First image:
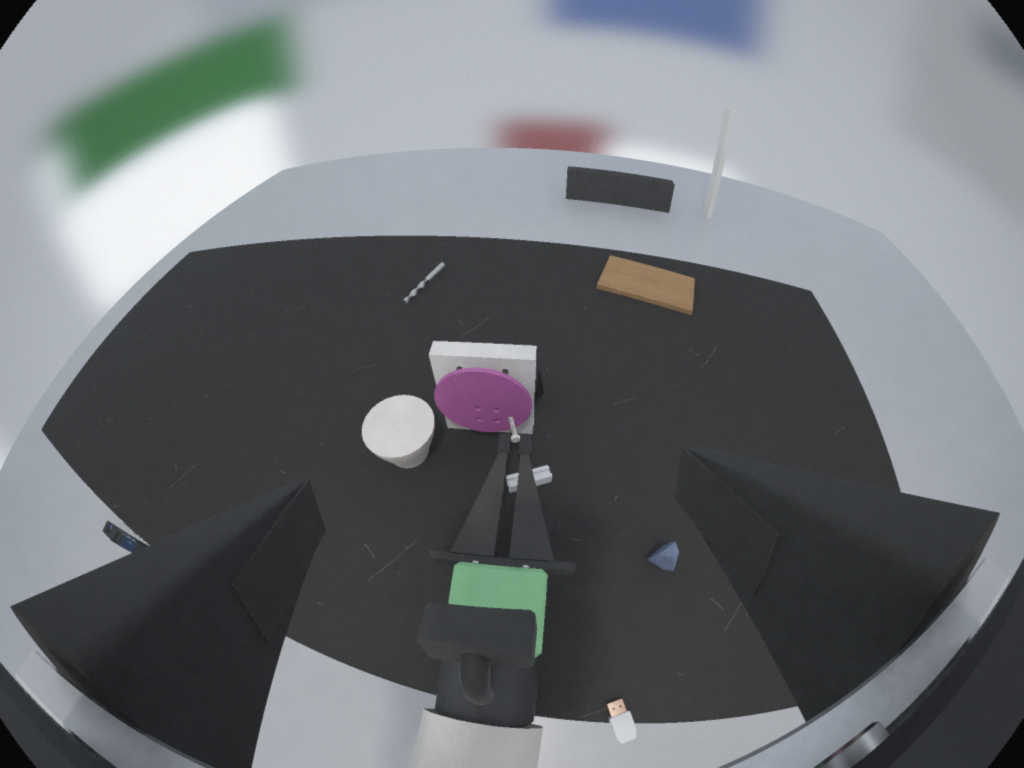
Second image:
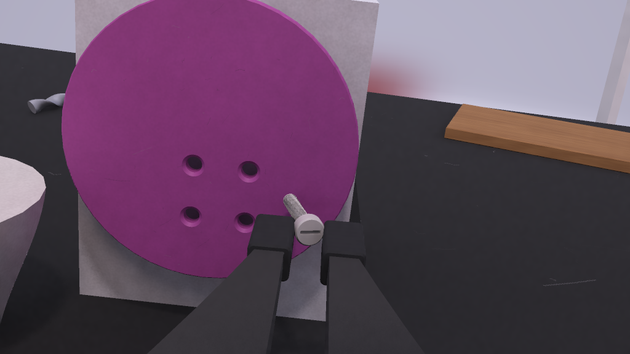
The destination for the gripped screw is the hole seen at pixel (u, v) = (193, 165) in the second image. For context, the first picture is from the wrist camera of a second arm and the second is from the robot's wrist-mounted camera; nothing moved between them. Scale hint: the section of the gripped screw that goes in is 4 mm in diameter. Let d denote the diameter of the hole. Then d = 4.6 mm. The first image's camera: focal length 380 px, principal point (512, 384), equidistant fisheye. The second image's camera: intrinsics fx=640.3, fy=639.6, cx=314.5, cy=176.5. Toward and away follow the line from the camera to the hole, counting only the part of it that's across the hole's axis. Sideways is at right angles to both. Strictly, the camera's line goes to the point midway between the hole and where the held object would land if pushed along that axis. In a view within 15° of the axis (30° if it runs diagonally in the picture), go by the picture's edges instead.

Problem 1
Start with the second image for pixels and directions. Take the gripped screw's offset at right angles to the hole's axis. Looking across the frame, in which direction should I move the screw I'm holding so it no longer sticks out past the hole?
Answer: To the left.
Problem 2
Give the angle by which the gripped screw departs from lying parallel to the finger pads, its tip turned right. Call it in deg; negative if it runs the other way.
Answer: -17
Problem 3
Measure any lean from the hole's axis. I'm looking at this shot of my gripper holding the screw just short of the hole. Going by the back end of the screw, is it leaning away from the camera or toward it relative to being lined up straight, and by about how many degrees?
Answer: Toward the camera, 7°
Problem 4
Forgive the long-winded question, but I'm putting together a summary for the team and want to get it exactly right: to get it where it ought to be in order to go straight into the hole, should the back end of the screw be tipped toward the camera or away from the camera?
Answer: Away
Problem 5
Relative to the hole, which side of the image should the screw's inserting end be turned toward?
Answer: Right
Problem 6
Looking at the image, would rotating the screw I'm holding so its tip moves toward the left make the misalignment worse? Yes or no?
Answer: Yes
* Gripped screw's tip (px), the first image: (510, 418)
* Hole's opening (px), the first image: (478, 408)
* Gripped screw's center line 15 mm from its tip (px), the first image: (514, 432)
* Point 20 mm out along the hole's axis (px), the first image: (474, 428)
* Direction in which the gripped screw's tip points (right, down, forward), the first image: [-0.19, -0.72, 0.67]
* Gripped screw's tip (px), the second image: (289, 200)
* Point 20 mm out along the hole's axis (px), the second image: (176, 190)
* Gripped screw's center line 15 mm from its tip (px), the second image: (302, 220)
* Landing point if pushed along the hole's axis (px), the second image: (290, 195)
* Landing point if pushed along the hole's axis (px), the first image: (511, 415)
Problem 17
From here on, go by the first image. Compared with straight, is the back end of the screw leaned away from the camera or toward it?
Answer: Toward the camera
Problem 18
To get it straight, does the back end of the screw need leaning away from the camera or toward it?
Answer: Away from the camera
